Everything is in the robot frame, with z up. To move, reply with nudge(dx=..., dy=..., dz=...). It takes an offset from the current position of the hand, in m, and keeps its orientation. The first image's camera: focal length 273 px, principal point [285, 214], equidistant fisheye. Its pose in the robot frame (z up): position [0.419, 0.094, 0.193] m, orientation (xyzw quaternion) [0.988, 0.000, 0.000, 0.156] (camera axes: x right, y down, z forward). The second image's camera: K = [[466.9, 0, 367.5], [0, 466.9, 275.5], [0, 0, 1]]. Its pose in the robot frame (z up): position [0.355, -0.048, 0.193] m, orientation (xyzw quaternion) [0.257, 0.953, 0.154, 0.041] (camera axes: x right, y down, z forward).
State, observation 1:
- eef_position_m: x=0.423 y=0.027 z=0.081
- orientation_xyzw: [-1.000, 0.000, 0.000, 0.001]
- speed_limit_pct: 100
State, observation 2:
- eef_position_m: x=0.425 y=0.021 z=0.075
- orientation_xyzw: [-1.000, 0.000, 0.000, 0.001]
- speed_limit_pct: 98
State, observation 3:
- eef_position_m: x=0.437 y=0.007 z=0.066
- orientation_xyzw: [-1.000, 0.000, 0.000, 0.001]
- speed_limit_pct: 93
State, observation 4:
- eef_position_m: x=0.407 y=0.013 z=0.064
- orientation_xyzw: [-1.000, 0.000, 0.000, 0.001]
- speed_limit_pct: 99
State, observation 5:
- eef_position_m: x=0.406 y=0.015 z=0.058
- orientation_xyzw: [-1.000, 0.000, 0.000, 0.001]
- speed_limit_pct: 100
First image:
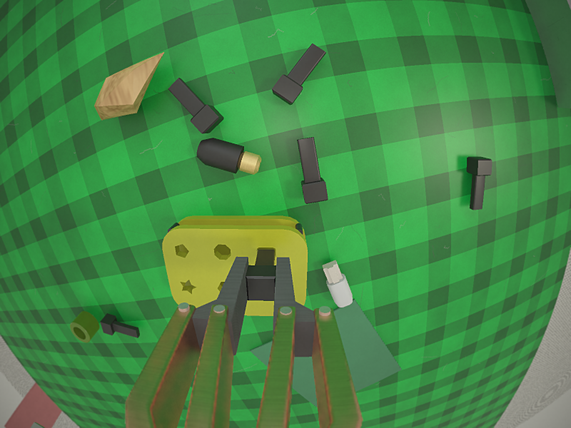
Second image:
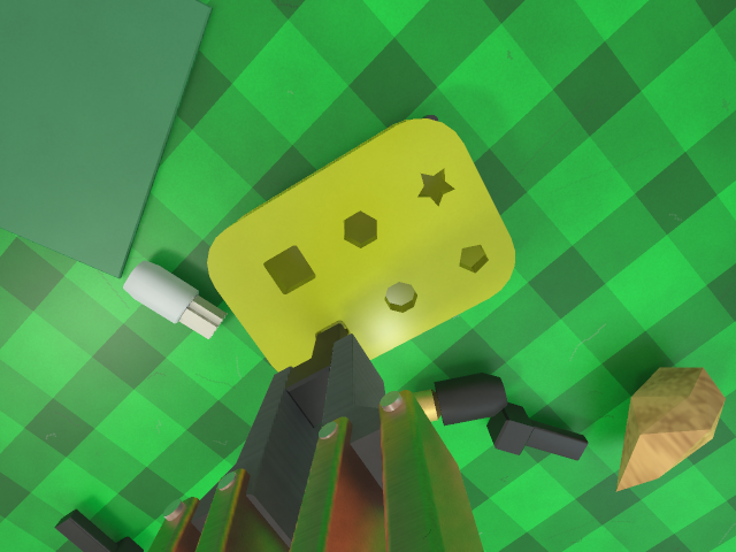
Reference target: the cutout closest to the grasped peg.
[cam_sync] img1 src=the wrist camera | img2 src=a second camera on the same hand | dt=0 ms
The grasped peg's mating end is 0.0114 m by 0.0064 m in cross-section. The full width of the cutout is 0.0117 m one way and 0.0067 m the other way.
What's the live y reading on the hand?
0.015 m
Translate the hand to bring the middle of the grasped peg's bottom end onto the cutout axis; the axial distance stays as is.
nudge(dx=0.000, dy=0.000, dz=0.000)
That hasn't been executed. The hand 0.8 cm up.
nudge(dx=0.000, dy=0.000, dz=0.008)
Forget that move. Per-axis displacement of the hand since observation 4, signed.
x=-0.001 y=0.002 z=-0.006
